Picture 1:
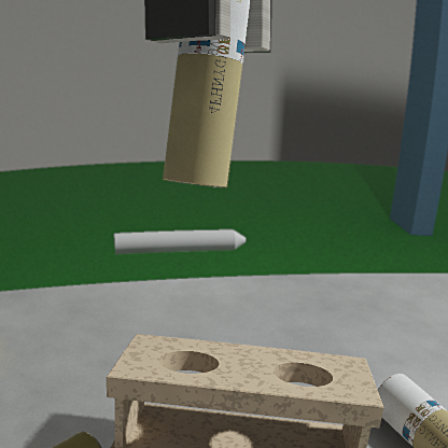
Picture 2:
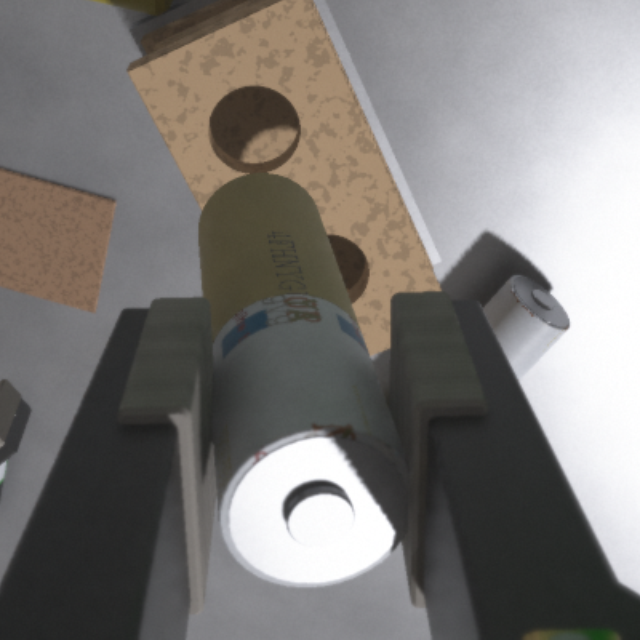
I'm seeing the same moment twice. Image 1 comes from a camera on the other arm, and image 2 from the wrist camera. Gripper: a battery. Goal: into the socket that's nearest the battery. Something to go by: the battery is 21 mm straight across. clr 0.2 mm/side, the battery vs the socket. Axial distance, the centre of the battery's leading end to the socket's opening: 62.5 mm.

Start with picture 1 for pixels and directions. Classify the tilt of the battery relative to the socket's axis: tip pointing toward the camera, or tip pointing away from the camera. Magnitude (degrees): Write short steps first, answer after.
If it were straight, the battery would be seen about 86° from end-on
It's seen about 88° from end-on
Its rear end leans 88 - 86 = 2° away from the camera, so its tip points toward the camera
Final answer: Toward, 2°
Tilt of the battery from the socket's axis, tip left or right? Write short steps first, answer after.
Tip at [194, 183]
30 mm back along its center line: [205, 94]
If it were straight, that would be at [199, 93]
The difference has a component of 6.7 px right
At about 3.12 px/mm, that's 6.7 / 3.12 = 2.1 mm
Its rear end leans asin(2.1 / 30) = 4° that way, so its tip points left
Final answer: Left
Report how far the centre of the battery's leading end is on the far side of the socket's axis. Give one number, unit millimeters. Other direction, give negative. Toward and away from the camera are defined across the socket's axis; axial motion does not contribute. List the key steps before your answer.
Picture 1: tip at [194, 183], socket at [189, 361]
Picture 2: tip at [259, 229], socket at [254, 130]
Let g be the gap along the axis, d the offset away from picture 1's camera, and s the offset to the right in picture 1
s ≈ -1.4 mm
In picture 1 it looks 58.6 mm out along the axis: 0.93 g + 0.37 d = 58.6
In picture 2 it looks 0.6 mm across the axis (right is positive): 0.85 d + 0.52 s = 0.6
Solving: g = 62.4 mm, d = 1.6 mm
Final answer: +1.6
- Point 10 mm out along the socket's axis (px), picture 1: [190, 335]
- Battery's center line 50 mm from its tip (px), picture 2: [295, 400]
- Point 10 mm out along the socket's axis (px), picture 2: [254, 144]
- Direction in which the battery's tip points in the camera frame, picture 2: [-0.14, -0.38, 0.92]
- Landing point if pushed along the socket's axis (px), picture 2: [257, 122]
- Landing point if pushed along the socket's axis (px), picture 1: [185, 359]
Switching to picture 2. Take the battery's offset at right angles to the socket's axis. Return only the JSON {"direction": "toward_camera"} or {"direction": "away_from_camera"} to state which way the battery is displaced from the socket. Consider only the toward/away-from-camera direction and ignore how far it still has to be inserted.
{"direction": "toward_camera"}
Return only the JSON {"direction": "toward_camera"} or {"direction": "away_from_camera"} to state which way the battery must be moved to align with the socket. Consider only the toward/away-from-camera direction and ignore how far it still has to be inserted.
{"direction": "away_from_camera"}
